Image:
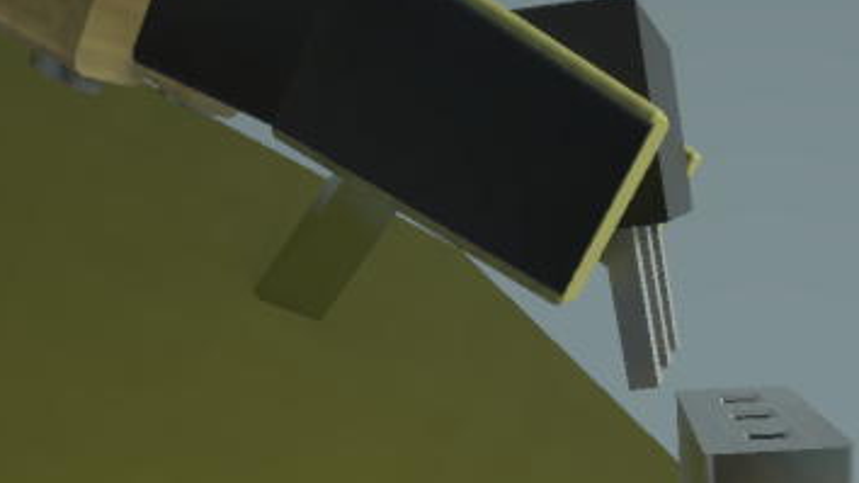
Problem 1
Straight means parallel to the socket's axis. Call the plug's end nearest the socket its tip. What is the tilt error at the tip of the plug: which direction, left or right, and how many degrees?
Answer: Right, 6°
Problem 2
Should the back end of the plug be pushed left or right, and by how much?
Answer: Right, 6°
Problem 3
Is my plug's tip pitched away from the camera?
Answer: Yes.
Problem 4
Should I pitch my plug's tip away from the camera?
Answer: No.
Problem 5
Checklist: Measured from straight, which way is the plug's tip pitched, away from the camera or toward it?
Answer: The tip is pitched 2° away from the camera.
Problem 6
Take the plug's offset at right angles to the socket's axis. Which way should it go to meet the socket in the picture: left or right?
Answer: Right
